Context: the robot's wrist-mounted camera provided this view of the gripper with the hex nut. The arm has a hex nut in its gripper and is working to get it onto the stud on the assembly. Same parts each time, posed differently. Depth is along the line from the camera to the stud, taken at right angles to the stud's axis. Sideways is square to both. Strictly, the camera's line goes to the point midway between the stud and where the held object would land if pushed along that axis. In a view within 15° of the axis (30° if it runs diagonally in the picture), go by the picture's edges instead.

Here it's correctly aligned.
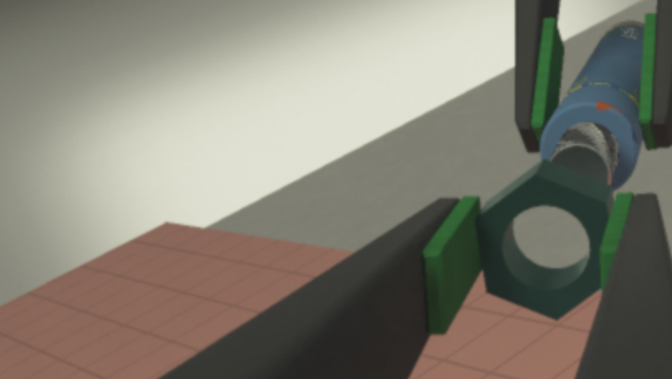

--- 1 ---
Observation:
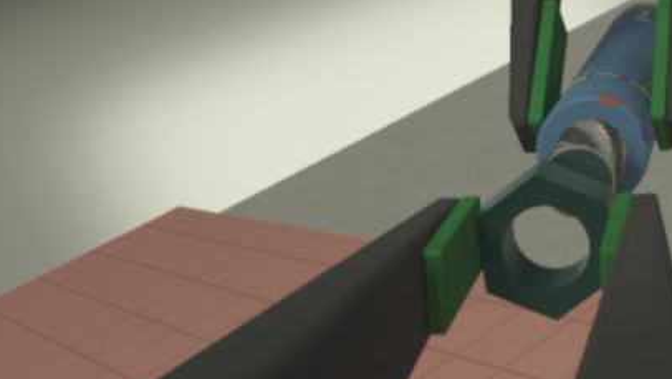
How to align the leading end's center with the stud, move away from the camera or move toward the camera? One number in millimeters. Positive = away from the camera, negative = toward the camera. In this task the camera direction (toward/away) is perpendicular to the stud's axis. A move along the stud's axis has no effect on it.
-6.4
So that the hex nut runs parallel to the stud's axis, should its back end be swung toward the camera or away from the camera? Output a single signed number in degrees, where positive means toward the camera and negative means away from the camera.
-1
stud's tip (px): (577, 183)
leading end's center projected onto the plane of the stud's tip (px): (555, 226)

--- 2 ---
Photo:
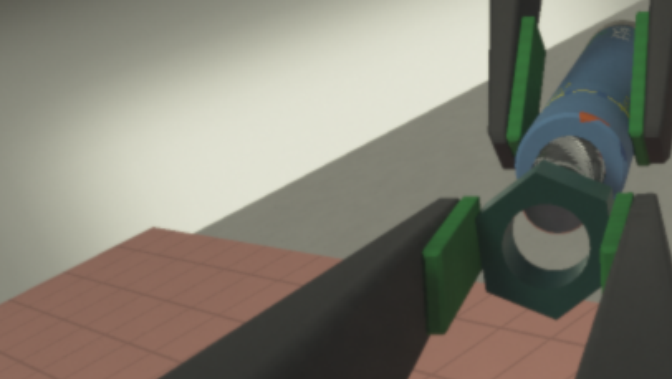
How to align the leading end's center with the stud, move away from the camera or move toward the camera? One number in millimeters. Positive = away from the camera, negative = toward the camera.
-3.4
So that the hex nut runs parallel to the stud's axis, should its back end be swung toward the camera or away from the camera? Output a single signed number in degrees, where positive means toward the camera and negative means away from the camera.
-2
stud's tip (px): (556, 198)
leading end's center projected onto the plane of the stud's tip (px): (556, 226)

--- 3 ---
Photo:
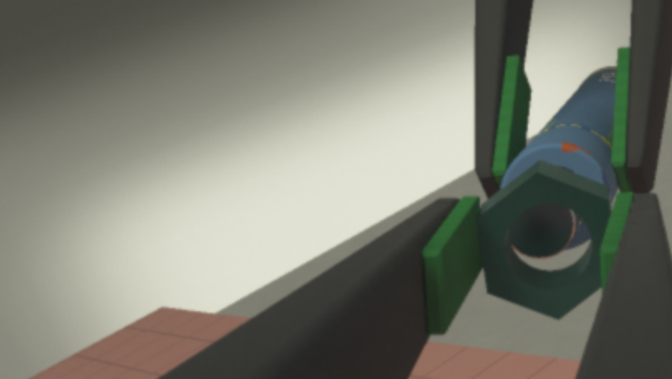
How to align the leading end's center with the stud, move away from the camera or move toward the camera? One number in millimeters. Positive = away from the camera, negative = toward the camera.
1.5
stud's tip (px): (538, 224)
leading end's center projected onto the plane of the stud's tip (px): (555, 221)

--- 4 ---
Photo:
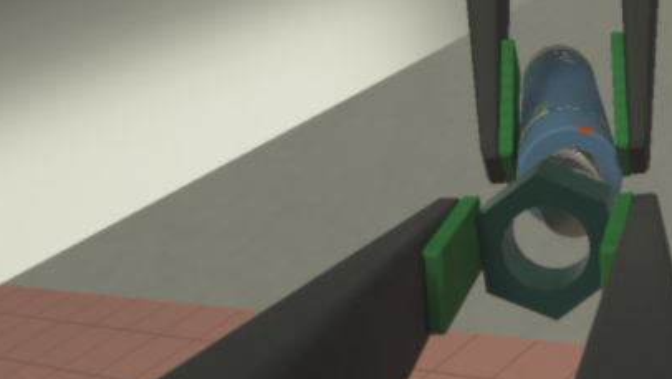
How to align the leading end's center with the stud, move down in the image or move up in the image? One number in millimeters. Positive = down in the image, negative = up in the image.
0.3
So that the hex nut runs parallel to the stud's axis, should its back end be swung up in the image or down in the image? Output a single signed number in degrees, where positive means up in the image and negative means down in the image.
1
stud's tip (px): (572, 204)
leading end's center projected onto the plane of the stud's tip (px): (553, 202)

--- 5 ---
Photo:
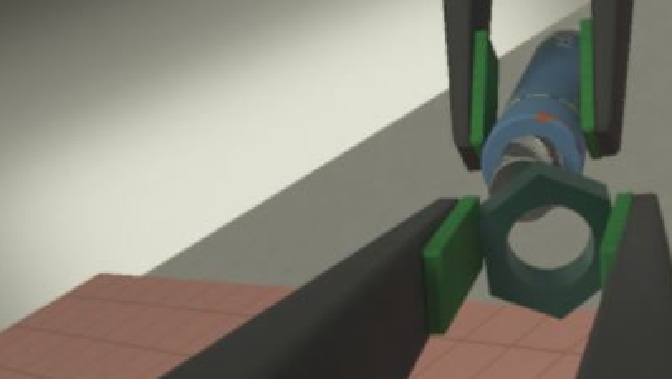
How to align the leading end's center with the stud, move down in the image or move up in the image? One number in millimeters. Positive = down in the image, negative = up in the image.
0.4
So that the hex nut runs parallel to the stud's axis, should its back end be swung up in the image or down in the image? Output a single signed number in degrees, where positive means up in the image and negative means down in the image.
0
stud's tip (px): (522, 190)
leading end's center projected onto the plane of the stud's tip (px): (558, 187)

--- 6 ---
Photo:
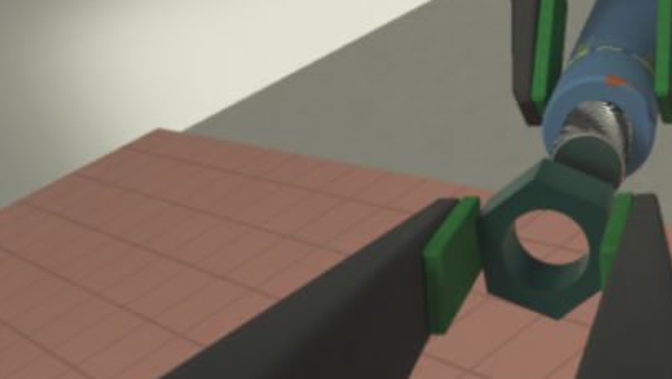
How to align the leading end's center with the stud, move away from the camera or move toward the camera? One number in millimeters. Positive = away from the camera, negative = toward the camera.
-7.7
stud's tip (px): (586, 169)
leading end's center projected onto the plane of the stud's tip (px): (558, 220)
